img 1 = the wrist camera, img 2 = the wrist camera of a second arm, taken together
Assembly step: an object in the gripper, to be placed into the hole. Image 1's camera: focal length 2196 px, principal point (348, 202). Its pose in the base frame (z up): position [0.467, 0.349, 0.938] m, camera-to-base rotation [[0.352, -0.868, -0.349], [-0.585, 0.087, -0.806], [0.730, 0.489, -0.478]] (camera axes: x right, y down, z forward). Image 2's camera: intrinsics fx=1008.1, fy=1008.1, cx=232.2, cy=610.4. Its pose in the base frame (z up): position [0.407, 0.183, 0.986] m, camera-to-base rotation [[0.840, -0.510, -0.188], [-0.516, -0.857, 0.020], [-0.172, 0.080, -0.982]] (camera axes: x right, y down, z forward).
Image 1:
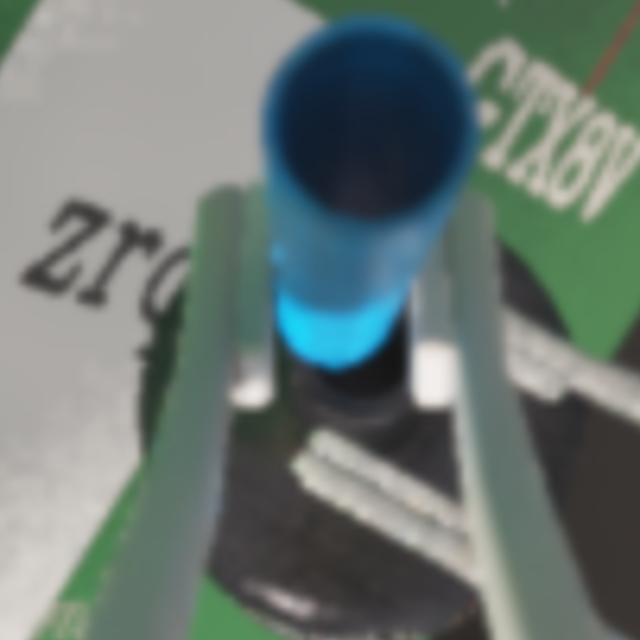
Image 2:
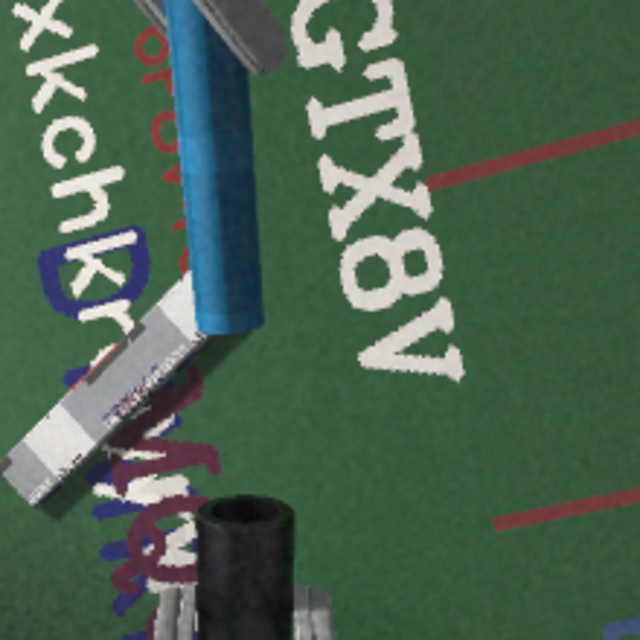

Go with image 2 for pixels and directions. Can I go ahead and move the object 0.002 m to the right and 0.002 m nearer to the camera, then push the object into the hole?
Not yet. Tilt the object's back end 4° to the right and 4° further from the camera, pivoting on its tip. Then make that move, and push it straight in.
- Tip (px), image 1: (335, 307)
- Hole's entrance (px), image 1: (364, 347)
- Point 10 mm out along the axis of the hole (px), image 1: (365, 327)
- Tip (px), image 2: (230, 325)
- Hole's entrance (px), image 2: (245, 510)
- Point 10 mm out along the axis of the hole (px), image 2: (245, 436)
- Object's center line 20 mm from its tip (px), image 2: (216, 148)
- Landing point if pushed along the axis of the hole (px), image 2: (230, 505)
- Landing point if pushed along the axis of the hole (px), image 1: (335, 357)
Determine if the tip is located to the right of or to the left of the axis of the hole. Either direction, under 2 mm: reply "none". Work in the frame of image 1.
Left
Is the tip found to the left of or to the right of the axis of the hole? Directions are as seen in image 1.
Left
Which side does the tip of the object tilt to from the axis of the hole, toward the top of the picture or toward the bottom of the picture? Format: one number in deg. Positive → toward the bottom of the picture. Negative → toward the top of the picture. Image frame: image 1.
-6
